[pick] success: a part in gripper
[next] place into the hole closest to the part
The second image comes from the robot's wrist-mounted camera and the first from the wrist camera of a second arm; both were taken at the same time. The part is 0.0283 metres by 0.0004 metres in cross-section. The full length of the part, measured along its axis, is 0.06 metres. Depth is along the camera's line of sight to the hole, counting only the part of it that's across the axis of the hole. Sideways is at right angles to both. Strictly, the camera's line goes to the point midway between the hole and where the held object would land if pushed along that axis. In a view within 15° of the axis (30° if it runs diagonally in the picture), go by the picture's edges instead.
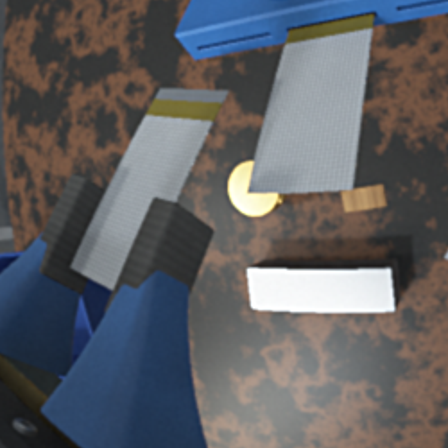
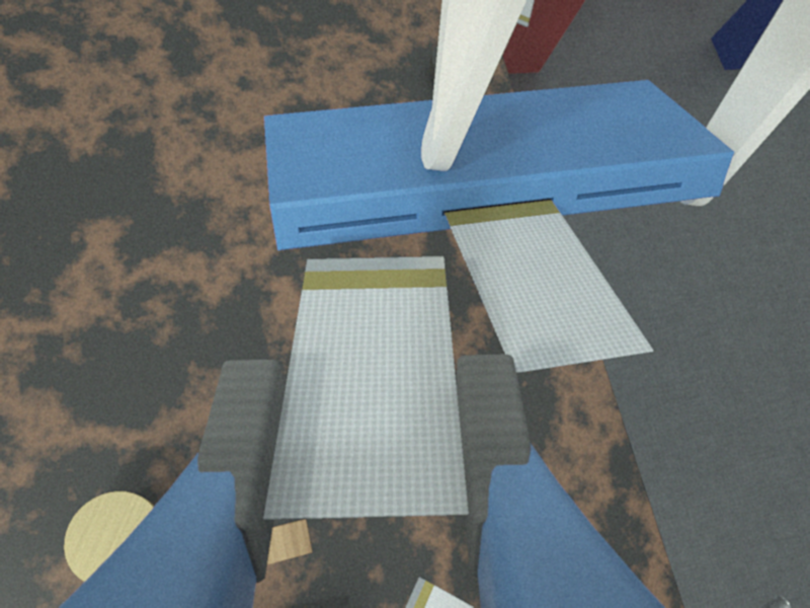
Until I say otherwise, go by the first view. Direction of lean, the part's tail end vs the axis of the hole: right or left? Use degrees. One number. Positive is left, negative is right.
+7.1
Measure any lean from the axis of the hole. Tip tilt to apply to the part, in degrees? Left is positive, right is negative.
+7.1°
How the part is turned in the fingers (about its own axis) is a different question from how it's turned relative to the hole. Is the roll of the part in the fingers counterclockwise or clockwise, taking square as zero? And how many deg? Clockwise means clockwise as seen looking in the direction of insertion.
0.0 degrees
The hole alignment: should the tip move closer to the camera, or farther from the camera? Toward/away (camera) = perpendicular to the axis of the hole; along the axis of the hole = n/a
Farther
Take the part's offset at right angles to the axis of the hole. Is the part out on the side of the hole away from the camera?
No
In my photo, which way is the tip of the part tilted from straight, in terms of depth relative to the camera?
Toward the camera
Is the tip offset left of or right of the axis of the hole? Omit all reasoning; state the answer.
Left
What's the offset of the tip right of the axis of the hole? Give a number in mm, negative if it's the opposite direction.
-6
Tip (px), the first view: [192, 89]
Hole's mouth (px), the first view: [232, 42]
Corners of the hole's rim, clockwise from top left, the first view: [197, 47], [268, 32], [271, 36], [199, 50]
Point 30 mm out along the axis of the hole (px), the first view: [205, 116]
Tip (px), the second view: [375, 258]
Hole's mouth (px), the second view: [359, 223]
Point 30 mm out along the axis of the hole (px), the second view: [378, 301]
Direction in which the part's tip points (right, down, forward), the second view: [-0.02, -0.64, 0.77]
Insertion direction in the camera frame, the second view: [-0.19, -0.63, 0.75]
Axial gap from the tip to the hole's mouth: 27 mm
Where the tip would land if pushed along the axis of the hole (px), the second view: [358, 192]
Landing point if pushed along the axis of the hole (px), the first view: [219, 23]
